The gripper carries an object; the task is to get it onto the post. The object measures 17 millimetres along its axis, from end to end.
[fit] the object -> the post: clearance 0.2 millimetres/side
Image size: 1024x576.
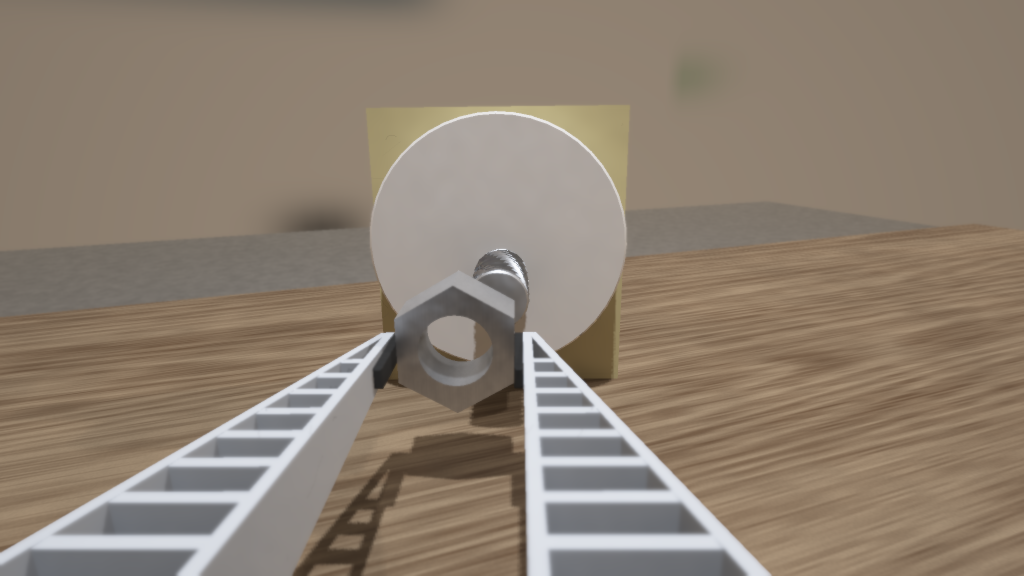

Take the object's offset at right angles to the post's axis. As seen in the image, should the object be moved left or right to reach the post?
Right

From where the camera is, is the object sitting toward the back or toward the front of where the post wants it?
back
